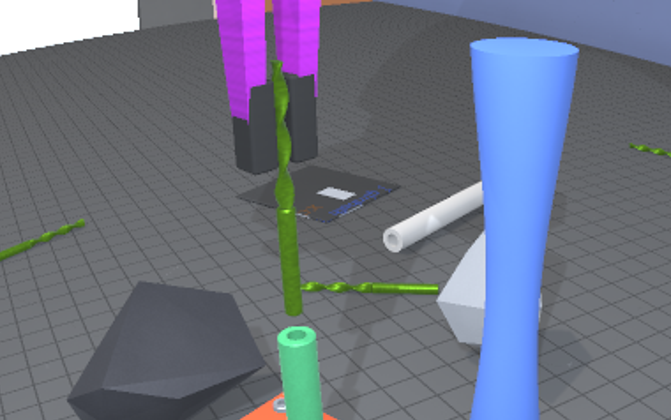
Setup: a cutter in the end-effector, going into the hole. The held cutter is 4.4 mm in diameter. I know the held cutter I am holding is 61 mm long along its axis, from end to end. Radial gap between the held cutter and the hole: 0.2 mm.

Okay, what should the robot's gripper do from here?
It's lined up and straight, so guide it straight in.
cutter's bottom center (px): (294, 312)
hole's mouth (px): (296, 335)
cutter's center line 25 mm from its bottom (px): (286, 216)
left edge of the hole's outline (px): (286, 335)
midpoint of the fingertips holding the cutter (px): (277, 162)
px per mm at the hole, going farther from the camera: 2.1
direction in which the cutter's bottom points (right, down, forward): [-0.01, 0.88, 0.47]
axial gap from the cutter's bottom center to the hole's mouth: 6 mm
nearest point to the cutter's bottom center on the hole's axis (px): (294, 312)
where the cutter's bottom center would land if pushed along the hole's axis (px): (296, 335)
